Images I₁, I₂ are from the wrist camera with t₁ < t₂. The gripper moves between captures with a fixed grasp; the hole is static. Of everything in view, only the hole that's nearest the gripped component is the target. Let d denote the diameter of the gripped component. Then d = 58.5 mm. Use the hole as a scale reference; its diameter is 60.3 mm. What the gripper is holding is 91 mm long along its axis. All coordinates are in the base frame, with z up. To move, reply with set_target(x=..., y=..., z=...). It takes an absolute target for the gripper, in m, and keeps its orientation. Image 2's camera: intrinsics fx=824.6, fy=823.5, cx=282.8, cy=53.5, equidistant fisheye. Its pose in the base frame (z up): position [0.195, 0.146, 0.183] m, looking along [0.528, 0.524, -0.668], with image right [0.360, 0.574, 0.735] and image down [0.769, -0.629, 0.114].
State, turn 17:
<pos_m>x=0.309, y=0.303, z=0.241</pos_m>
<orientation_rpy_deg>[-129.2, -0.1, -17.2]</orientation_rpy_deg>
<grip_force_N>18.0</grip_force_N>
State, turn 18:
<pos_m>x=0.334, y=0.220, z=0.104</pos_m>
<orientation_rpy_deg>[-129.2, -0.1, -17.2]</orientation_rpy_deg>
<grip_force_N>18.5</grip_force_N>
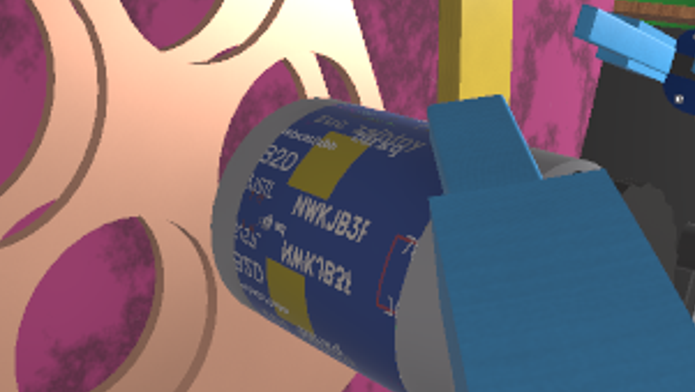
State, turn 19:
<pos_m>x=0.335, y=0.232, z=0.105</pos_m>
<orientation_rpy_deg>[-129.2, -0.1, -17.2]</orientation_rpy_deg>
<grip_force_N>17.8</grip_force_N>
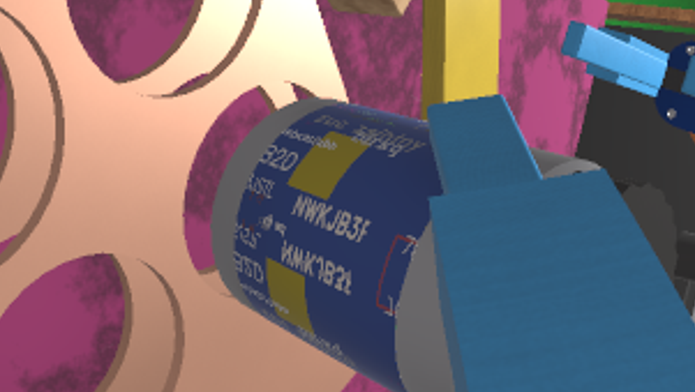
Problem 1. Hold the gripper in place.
set_target(x=0.335, y=0.232, z=0.105)

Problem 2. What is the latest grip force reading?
17.8 N

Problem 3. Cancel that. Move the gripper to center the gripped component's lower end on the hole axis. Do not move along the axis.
set_target(x=0.334, y=0.233, z=0.105)
